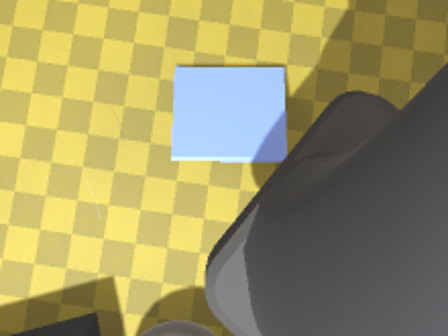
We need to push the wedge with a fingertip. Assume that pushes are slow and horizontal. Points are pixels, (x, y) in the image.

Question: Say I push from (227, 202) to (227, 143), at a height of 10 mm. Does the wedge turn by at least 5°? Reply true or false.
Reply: false
